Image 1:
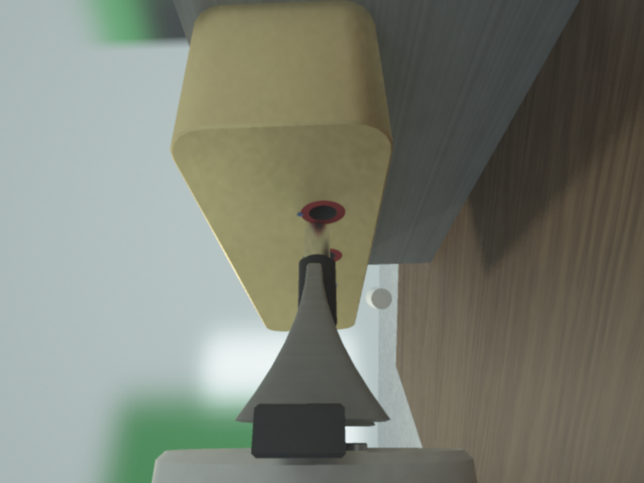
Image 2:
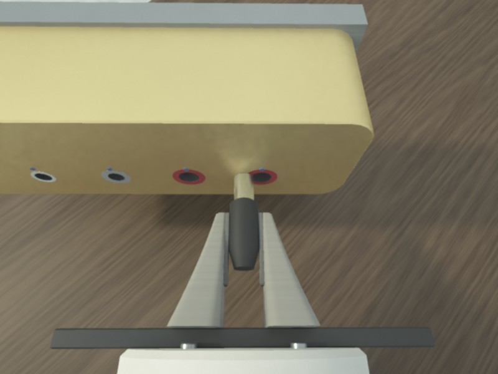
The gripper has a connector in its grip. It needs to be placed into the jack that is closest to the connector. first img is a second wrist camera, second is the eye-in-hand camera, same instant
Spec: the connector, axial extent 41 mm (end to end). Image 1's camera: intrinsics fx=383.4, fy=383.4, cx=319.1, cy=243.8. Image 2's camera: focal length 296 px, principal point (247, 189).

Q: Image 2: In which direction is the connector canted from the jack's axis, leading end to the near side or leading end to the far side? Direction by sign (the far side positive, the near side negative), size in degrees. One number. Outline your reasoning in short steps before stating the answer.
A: If it were straight, the connector would be seen about 61° from end-on
It's seen about 60° from end-on
Its back end leans 61 - 60 = 1° to the near side, so its leading end points to the far side
Answer: +1
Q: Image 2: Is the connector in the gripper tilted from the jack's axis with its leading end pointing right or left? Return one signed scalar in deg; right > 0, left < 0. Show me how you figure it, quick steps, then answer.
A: Leading end at (243, 175)
30 mm back along its center line: (243, 241)
If it were straight, that would be at (243, 241)
The difference has a component of 0.1 px right
At about 2.52 px/mm, that's 0.1 / 2.52 = 0.0 mm
Its back end leans asin(0.0 / 30) = 0° that way
Answer: 0
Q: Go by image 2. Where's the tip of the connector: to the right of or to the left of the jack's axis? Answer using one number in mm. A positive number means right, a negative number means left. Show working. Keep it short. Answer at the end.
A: Leading end at (243, 175), jack at (261, 177)
Gap along the axis ≈ 0.2 mm
Pushed straight in, it lands at (243, 175)
Its miss has a component of 17.2 px left
Scale that way ≈ 2.24 px/mm
Offset = 17.2 / 2.24 = 7.7 mm
Answer: -7.7
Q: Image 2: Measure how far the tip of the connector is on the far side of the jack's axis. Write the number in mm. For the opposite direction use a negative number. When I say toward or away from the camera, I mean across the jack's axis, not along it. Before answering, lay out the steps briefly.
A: Image 2: leading end at (243, 175), jack at (261, 177)
Image 1: leading end at (317, 225), jack at (322, 213)
Let g be the gap along the axis, d the offset away from image 2's camera, and s the offset to the right in image 2
s ≈ -7.7 mm
In image 2 it looks -1.0 mm out along the axis: 0.88 g + 0.47 d + 0.02 s = -1.0
In image 1 it looks -2.1 mm across the axis (right is positive): 1.0 d - 0.03 s = -2.1
Solving: g = 0.3 mm, d = -2.3 mm
Answer: -2.3
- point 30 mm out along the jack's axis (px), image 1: (326, 301)
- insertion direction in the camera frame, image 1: [-0.03, -0.89, 0.46]
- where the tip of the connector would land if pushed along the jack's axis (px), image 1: (317, 225)
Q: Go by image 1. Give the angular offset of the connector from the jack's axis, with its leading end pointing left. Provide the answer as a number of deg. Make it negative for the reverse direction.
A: -1
